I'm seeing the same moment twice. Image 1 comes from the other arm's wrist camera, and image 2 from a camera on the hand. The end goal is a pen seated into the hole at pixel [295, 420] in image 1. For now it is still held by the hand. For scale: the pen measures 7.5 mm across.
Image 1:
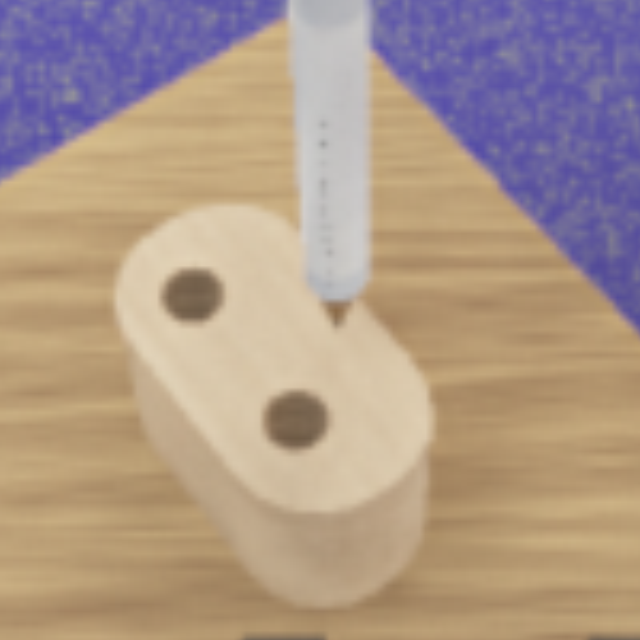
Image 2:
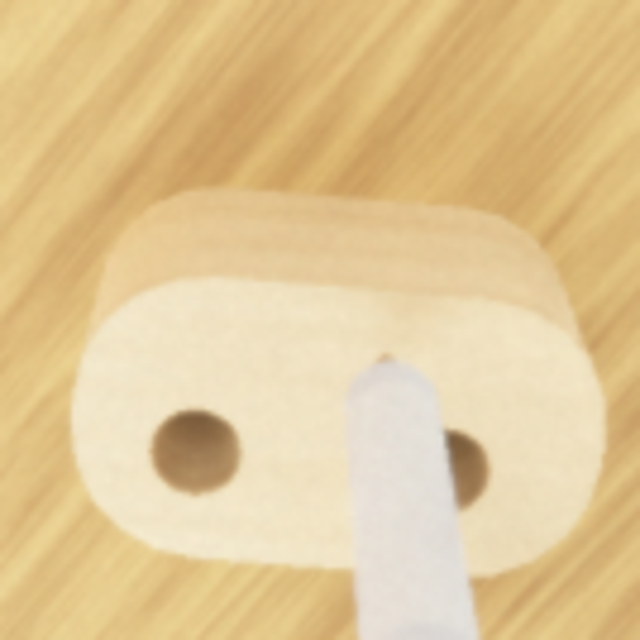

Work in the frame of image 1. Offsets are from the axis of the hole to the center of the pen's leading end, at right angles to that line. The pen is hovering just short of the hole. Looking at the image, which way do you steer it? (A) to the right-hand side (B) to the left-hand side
B

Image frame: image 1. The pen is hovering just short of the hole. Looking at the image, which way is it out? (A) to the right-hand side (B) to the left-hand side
A

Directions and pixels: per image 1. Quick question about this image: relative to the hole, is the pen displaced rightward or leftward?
It's displaced rightward.

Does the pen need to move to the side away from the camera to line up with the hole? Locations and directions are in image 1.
No
